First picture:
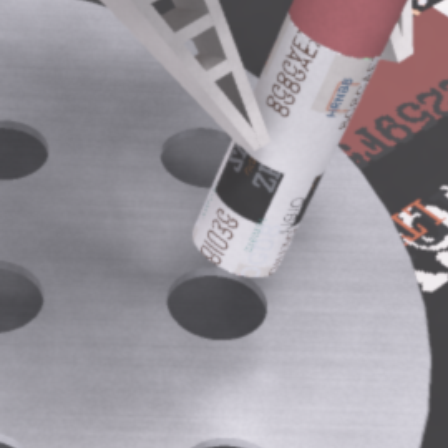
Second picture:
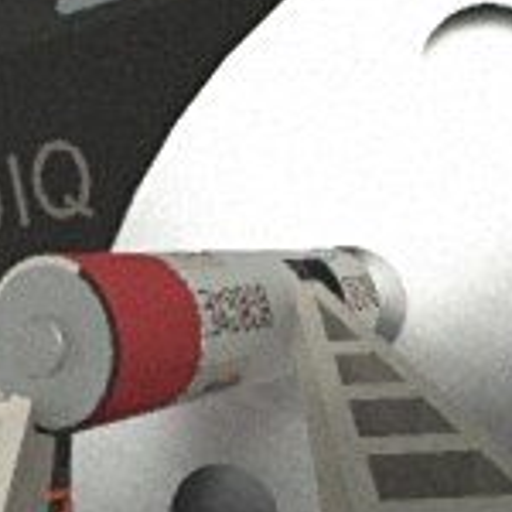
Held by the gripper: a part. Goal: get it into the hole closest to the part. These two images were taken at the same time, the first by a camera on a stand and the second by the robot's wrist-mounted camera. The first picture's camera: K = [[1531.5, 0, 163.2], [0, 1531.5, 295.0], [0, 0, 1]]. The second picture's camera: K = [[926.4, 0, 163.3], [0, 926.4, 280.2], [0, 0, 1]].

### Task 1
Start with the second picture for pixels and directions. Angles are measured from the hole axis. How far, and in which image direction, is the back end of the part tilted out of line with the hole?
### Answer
18° to the left

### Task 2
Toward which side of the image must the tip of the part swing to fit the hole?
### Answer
Left

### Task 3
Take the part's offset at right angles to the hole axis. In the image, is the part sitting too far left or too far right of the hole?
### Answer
Left

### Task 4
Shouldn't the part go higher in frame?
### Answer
No

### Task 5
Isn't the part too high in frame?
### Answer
Yes
